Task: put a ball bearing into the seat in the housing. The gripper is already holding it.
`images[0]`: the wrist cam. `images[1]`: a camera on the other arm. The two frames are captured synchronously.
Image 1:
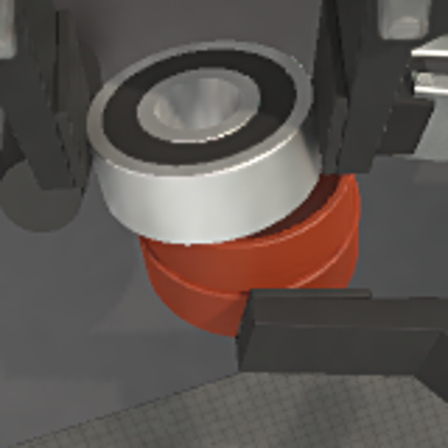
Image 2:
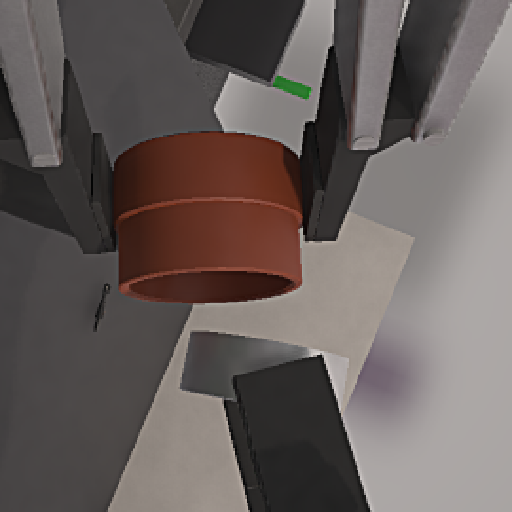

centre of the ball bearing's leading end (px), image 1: (211, 168)
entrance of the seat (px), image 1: (241, 154)
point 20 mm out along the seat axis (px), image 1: (234, 92)
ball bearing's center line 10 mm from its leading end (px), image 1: (203, 128)
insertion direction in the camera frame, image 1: [0.08, 0.61, 0.79]
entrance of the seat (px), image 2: (210, 288)
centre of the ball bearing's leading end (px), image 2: (268, 345)
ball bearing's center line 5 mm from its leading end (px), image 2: (265, 363)
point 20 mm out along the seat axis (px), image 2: (213, 363)
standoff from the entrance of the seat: 15 mm
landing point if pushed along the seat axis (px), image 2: (266, 291)
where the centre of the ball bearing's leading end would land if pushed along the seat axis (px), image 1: (218, 214)

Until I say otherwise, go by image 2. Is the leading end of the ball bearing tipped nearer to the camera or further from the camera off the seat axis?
nearer

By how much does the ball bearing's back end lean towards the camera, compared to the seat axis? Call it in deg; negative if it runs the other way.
-2.7

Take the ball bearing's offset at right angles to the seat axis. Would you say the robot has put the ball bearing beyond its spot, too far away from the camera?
Yes

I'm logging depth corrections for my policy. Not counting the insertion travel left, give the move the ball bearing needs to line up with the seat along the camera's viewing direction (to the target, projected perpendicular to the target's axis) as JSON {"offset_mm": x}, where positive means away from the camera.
{"offset_mm": -7}

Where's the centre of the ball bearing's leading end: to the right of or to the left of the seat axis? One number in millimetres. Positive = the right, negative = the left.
15

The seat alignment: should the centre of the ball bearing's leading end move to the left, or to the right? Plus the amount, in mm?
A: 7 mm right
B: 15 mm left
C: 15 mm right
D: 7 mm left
B

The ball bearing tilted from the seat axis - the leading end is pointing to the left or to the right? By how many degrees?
right, 12.4°

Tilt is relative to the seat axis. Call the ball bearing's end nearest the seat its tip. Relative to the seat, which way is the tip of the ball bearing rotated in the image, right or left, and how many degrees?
Right, 12.4 degrees

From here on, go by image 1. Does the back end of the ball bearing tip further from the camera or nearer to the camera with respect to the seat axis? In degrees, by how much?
further, 12.3°

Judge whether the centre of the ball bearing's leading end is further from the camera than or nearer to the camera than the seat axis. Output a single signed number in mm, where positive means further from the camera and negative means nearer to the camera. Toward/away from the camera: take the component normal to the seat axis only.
-15

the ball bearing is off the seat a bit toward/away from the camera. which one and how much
toward, 15 mm
